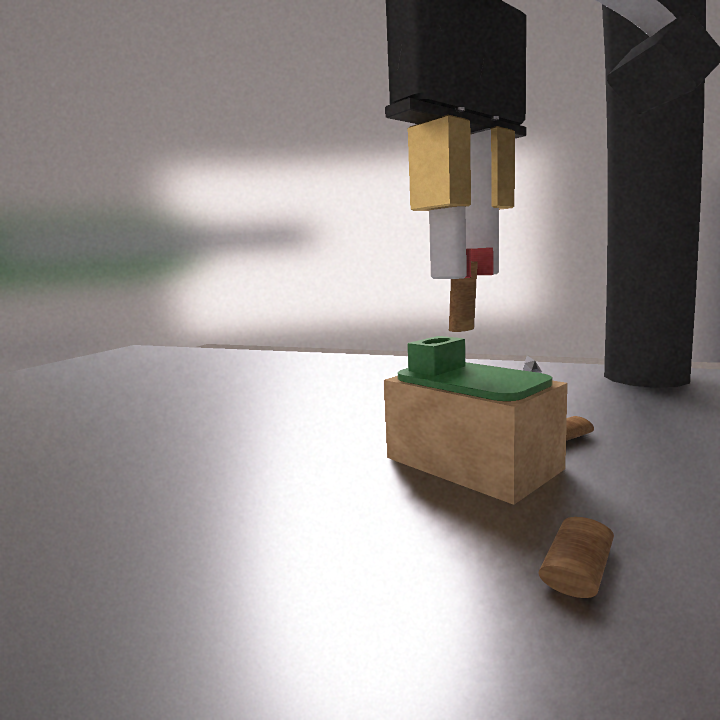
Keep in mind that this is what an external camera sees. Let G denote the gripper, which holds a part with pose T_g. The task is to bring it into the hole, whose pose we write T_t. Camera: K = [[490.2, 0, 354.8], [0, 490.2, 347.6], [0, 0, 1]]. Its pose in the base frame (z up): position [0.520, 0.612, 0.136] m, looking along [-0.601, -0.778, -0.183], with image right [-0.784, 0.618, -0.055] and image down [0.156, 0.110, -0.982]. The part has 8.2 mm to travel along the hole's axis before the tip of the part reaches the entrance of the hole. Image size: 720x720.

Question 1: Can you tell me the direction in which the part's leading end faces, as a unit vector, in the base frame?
[0.01, -0.07, -1.00]

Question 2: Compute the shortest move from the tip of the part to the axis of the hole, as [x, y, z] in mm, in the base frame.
[5.9, -16.3, 0.0]

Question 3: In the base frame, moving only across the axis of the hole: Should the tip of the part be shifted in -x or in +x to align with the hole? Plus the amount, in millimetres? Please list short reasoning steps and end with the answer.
Move right ≈ -16.2 mm, along [-0.66, 0.75, 0.00]
Move away from the camera ≈ 6.3 mm, along [-0.75, -0.66, 0.00]
x: -16.2 × -0.66 + 6.3 × -0.75 = 6.0 mm
=> +x, 6.0 mm

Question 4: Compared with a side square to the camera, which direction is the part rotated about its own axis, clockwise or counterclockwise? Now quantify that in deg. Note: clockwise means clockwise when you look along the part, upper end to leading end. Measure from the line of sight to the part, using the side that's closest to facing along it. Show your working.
Across its leading end, its midline runs from [454, 328] to [469, 330]
Square to the camera, that would run from [452, 329] to [470, 329]
So it's rolled about 36° clockwise
=> clockwise, 36°

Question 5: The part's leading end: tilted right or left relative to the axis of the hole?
left

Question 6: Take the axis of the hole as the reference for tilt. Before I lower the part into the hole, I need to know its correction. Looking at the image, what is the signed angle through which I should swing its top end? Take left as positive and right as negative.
3°
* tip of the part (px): [461, 329]
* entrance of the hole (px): [436, 340]
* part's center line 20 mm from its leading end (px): [462, 298]
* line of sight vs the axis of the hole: 80°
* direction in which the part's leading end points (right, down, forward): [0.00, 0.97, 0.23]
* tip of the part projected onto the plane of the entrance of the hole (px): [461, 341]
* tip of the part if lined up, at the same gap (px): [436, 328]
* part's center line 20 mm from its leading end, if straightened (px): [461, 298]
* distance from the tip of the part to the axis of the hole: 17.4 mm
